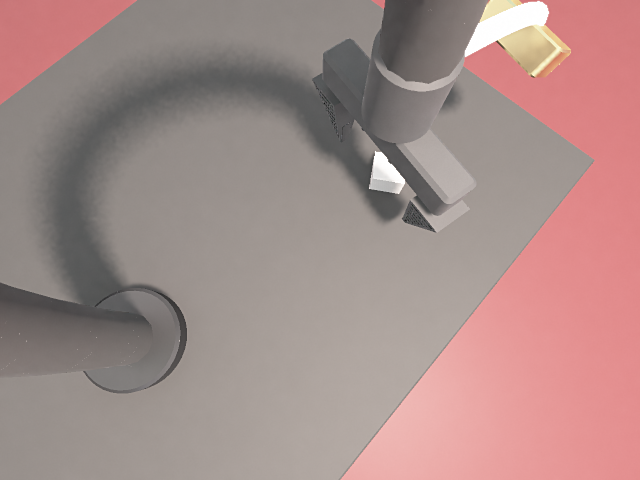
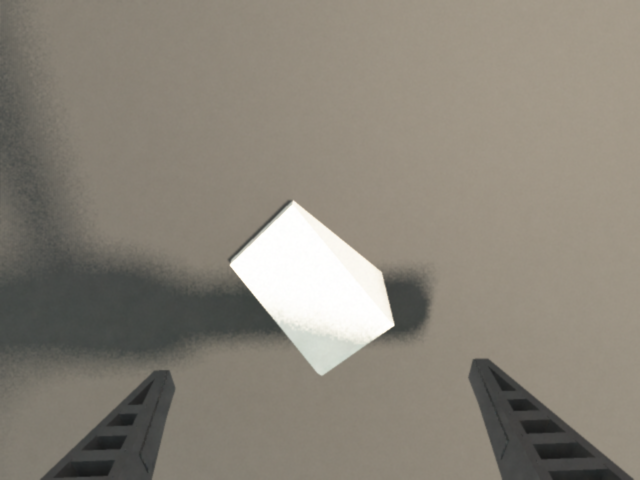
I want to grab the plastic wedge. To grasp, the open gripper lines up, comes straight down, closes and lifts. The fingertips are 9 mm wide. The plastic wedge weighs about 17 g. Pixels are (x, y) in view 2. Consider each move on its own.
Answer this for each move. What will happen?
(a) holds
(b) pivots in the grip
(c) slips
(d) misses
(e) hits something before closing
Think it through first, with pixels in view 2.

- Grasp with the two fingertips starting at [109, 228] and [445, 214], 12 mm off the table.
Way in: clear.
Between the pads: nothing. They close 5 mm short of it.
Answer: d

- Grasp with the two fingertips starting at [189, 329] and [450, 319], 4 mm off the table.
Way in: clear.
The fingers overlap it by 21 mm from their tips.
They meet a corner or a slope.
That's too steep for friction to hold.
Answer: c
